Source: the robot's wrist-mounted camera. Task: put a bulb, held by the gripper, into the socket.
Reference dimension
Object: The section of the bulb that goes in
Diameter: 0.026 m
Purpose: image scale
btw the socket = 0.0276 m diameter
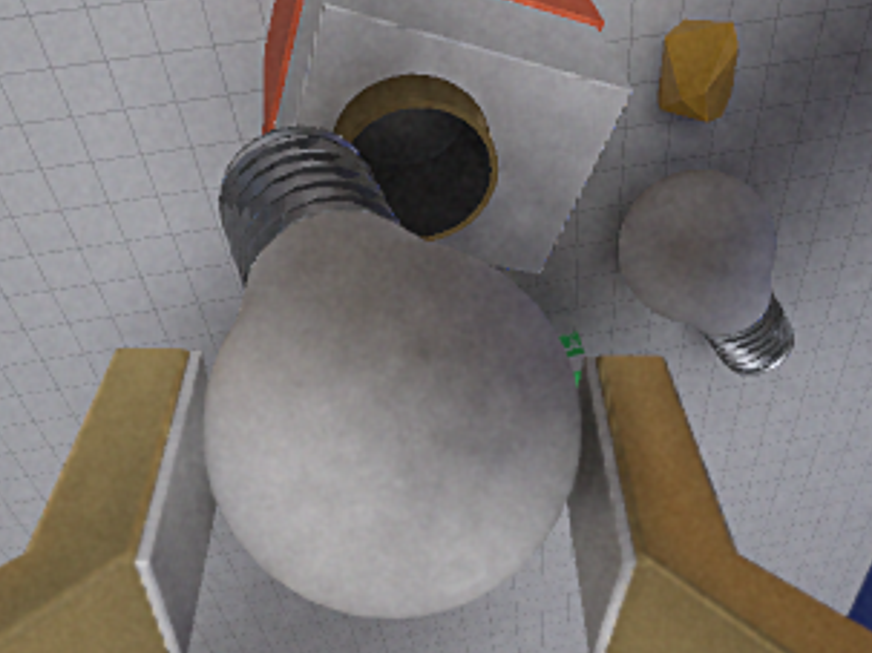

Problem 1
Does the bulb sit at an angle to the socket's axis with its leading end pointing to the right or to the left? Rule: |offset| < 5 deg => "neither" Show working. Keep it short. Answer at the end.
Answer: Leading end at x=295, y=192
50 mm back along its center line: x=383, y=398
If it were straight, that would be at x=301, y=415
The difference has a component of 83.2 px to the right
At about 7.93 px/mm, that's 83.2 / 7.93 = 10.5 mm
Its rear end leans asin(10.5 / 50) = 12° that way, so its leading end points to the left
So: left
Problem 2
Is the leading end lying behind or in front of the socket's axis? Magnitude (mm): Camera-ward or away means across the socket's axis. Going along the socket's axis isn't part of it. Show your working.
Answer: Leading end at x=295, y=192, socket at x=416, y=176
Gap along the axis ≈ 11.5 mm
Pushed straight in, it lands at x=294, y=155
Its miss has a component of 32.5 px toward the viewer
Scale that way ≈ 4.88 px/mm
Offset = 32.5 / 4.88 = 6.7 mm
So: in front, 6.7 mm
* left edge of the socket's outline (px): x=341, y=184
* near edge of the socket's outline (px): x=412, y=107
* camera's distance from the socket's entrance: 16.6 cm
